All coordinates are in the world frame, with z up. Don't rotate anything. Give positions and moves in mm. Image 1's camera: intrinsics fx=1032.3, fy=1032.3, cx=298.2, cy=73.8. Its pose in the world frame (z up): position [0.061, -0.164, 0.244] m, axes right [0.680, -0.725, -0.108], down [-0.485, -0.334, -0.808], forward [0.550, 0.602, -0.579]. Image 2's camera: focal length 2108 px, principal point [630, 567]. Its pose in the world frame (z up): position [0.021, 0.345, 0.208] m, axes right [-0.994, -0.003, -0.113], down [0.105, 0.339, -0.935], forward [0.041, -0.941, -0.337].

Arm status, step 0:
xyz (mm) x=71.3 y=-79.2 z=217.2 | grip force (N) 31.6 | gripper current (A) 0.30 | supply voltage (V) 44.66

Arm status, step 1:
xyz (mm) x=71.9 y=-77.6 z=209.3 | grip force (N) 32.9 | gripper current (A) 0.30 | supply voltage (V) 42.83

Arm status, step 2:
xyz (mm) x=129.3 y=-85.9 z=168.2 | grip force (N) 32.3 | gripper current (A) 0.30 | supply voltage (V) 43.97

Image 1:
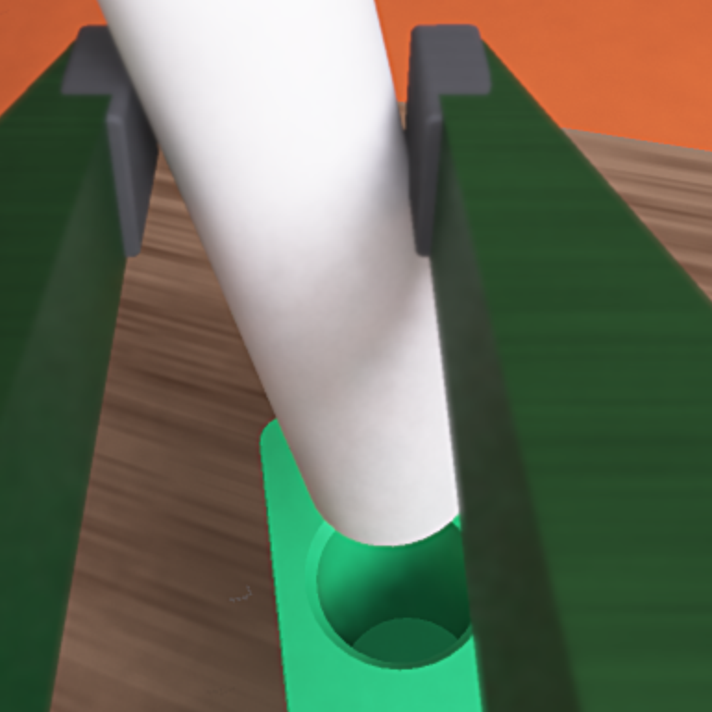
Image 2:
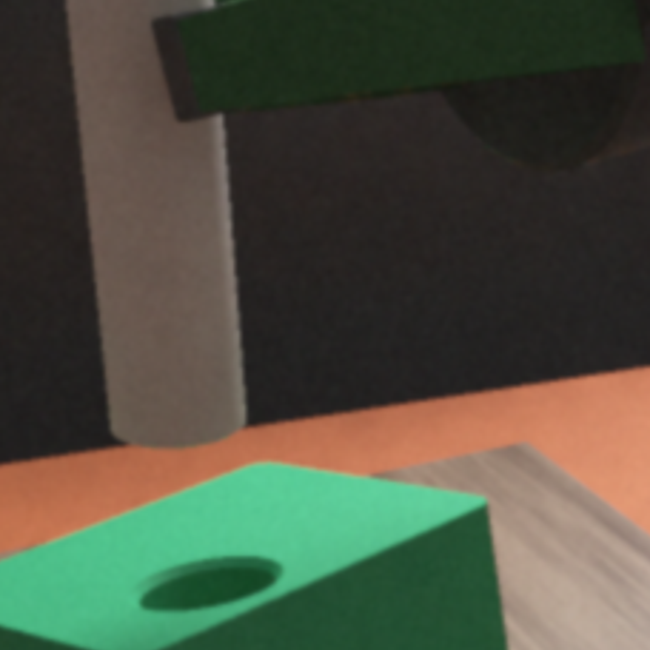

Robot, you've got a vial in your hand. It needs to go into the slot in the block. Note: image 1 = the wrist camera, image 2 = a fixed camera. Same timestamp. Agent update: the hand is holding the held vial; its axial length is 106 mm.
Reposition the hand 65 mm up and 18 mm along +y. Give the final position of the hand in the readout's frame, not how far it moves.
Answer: x=129.3 y=-67.9 z=233.2
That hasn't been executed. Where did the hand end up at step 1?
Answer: x=71.9 y=-77.6 z=209.3
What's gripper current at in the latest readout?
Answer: 0.30 A
